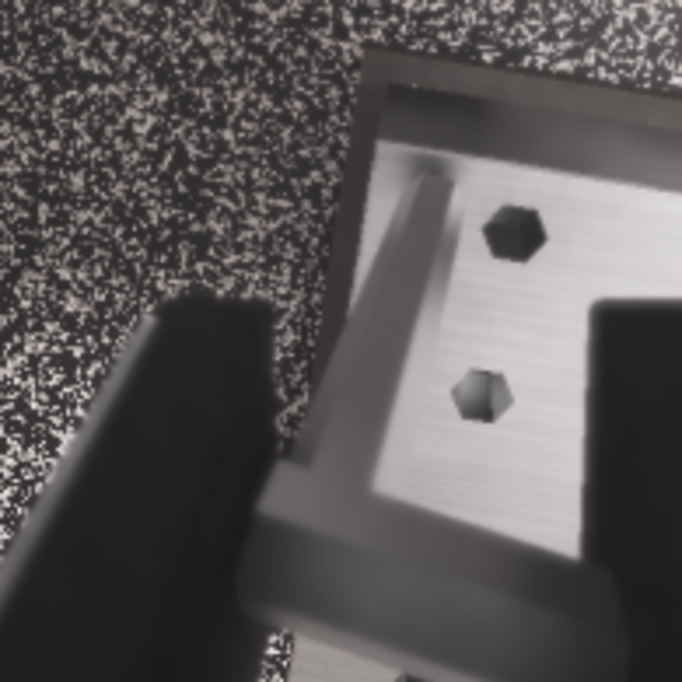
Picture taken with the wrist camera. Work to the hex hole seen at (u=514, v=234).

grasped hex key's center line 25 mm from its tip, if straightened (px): [430, 325]
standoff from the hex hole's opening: 3.0 mm
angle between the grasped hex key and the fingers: 8°
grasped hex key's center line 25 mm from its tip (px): [397, 313]

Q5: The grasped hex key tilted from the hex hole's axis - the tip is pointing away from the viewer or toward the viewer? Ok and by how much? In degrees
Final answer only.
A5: away, 3°

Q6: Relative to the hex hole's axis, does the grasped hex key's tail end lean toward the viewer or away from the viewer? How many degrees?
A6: toward, 3°
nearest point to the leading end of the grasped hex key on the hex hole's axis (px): [516, 246]

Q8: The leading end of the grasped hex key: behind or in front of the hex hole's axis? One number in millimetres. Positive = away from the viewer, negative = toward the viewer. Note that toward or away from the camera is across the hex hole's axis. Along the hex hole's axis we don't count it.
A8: -6.7

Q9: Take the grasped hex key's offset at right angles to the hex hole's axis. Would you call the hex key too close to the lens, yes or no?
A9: Yes

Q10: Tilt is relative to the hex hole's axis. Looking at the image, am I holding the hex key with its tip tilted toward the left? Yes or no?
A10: No

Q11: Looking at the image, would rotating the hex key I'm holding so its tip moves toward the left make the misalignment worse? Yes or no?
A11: No
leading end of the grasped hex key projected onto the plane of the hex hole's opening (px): [434, 190]
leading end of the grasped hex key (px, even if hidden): [433, 201]
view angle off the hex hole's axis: 29°
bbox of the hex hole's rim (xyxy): [482, 204, 547, 263]

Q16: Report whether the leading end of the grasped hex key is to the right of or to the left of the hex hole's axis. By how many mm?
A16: left, 9.8 mm
